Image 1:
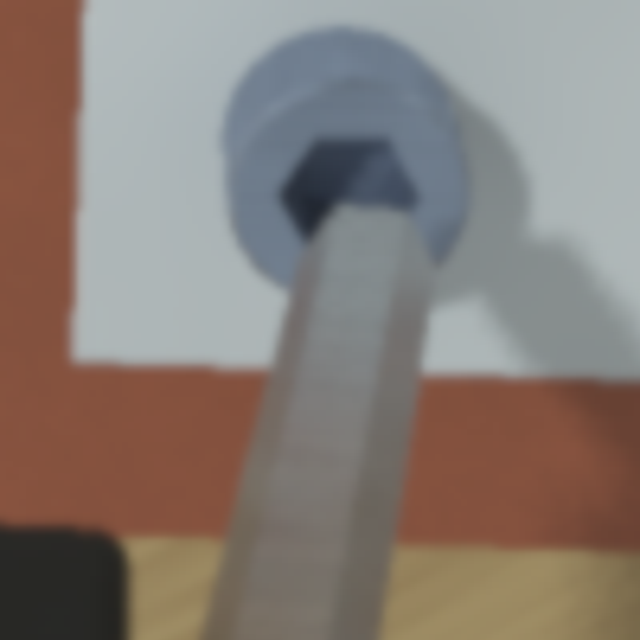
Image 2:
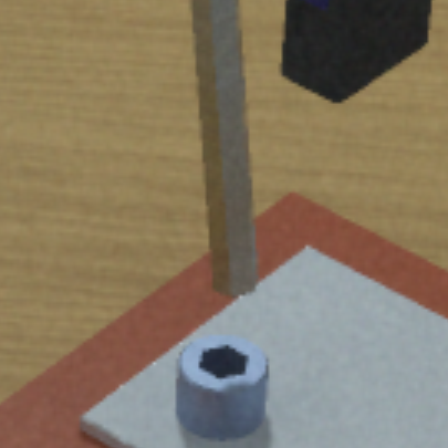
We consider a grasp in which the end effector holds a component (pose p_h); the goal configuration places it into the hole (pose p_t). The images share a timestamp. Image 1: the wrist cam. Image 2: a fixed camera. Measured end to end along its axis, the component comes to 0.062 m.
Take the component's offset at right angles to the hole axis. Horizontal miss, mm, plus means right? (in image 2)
1 mm
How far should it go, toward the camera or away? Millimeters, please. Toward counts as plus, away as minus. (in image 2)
+1 mm
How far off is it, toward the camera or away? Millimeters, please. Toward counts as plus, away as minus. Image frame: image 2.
-1 mm
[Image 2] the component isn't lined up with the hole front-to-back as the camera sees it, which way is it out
back, away from the camera
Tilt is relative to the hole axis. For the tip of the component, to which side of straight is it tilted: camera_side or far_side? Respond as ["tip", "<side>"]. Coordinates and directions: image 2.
["tip", "camera_side"]
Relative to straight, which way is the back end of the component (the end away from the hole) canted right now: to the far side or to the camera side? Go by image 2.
Far side
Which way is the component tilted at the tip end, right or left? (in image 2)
Right
